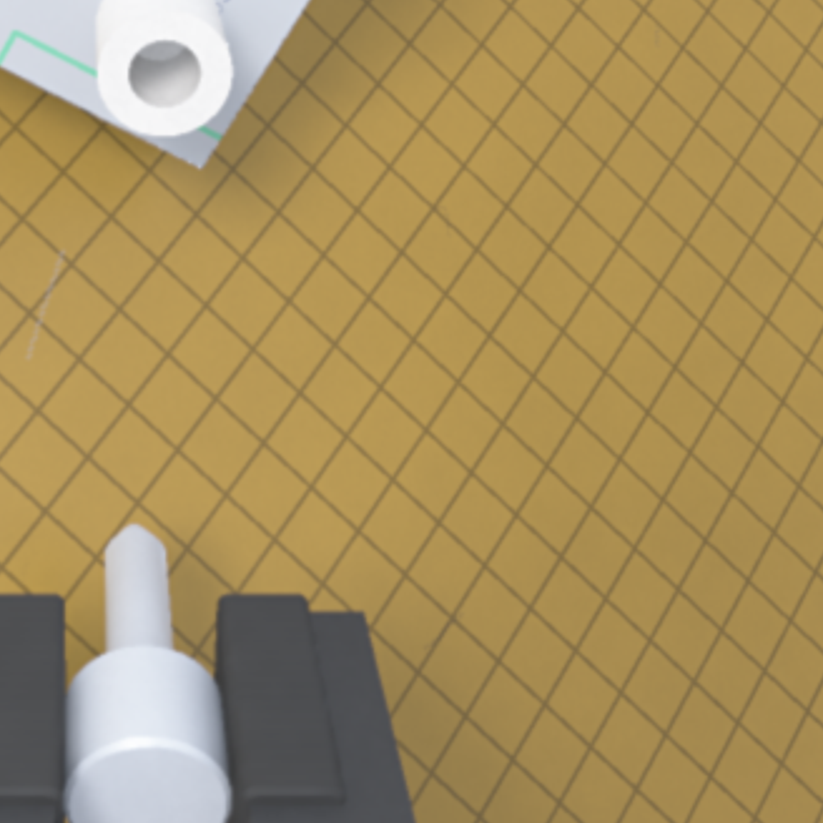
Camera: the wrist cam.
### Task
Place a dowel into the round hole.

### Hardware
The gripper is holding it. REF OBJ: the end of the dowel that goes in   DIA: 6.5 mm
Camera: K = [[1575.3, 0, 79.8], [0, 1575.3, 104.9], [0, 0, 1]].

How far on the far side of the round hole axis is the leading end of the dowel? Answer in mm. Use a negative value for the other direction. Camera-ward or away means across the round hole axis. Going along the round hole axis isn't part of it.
47.4

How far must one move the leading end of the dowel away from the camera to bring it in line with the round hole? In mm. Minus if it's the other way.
-47.4

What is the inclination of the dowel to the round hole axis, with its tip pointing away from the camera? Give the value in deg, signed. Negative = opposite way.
0

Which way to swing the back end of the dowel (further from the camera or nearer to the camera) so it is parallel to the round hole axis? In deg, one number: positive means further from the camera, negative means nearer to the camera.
0

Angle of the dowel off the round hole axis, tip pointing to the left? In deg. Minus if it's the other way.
0
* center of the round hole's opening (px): [164, 74]
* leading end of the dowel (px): [134, 533]
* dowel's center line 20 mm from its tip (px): [140, 663]
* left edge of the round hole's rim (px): [127, 77]
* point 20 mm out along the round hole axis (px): [175, 151]
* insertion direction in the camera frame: [0.00, -0.38, 0.92]
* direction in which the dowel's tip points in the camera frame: [0.00, -0.38, 0.92]
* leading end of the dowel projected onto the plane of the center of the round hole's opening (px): [130, 454]
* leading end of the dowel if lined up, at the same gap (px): [172, 128]
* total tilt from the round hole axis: 0 degrees
